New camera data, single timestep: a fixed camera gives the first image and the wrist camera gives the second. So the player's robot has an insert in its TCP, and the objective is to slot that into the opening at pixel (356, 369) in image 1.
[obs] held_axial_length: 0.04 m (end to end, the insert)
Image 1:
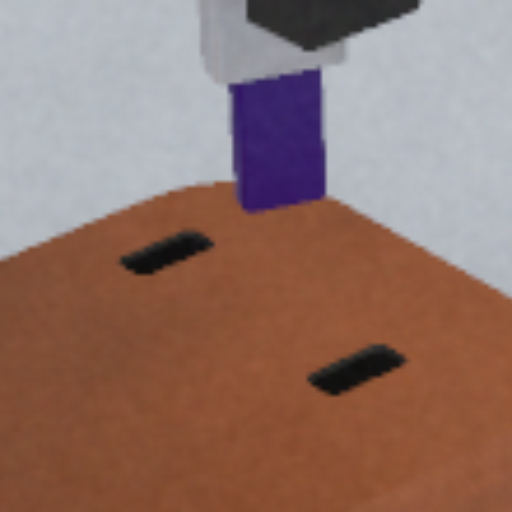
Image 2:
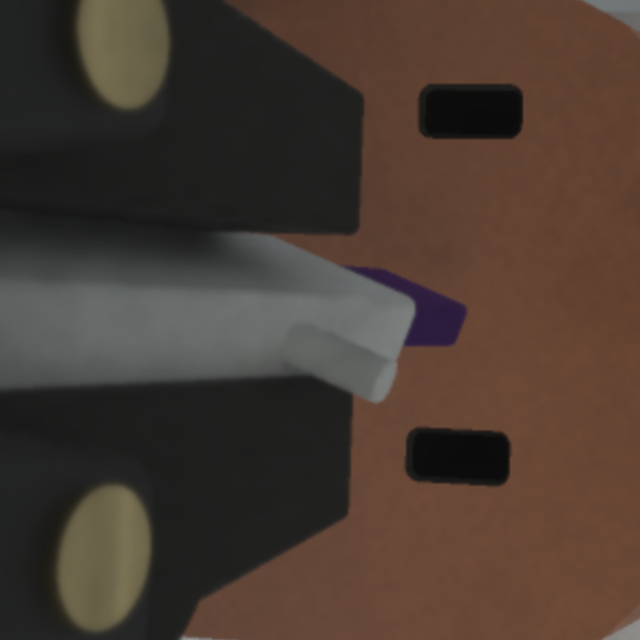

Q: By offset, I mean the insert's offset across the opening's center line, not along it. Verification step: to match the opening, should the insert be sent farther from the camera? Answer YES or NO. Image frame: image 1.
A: NO

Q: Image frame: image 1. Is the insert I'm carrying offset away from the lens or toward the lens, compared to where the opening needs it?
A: It's offset away from the lens.

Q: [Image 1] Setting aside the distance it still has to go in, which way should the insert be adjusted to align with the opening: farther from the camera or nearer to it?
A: Nearer

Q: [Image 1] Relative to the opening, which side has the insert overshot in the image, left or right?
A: Left

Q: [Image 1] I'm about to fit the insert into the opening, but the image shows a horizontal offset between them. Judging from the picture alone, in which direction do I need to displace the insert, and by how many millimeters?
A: Right, 4.5 mm.

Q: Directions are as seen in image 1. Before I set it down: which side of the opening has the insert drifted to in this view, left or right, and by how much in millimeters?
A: Left, 4.5 millimeters

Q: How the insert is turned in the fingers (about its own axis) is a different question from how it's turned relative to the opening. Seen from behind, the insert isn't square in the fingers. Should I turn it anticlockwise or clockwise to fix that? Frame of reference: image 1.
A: anticlockwise

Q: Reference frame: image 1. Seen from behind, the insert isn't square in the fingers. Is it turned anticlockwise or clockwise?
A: clockwise

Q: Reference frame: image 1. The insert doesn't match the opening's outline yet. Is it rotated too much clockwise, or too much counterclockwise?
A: It's rotated too much clockwise.

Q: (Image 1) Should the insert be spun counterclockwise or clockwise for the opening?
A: Counterclockwise

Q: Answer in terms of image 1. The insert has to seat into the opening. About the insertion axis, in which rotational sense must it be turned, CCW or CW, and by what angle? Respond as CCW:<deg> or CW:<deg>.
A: CCW:20
